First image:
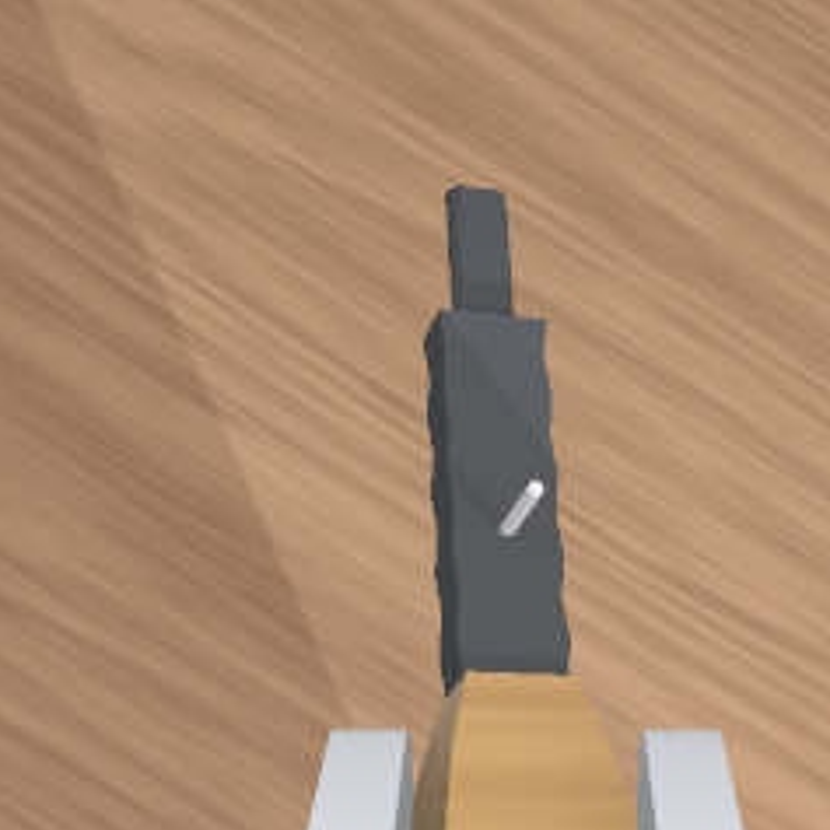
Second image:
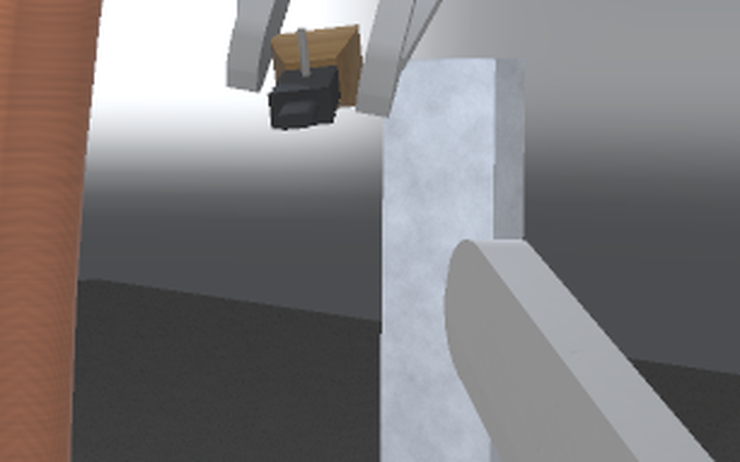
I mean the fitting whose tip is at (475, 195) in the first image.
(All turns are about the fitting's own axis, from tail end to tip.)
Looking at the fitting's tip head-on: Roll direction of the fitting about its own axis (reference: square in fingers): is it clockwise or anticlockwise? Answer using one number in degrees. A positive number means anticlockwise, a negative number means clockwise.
17.0

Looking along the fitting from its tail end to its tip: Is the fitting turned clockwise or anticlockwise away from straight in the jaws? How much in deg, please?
17.0° clockwise
